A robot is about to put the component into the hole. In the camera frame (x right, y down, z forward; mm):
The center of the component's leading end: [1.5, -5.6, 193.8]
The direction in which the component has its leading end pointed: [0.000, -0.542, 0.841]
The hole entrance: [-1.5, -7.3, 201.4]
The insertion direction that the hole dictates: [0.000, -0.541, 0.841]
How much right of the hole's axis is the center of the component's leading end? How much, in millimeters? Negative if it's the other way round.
+3

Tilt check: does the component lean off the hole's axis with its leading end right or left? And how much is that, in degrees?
0°

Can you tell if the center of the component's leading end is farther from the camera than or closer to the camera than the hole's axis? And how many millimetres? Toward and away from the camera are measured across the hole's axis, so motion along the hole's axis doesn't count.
3 mm closer

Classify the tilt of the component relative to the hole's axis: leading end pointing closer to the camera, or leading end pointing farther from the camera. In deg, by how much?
0°
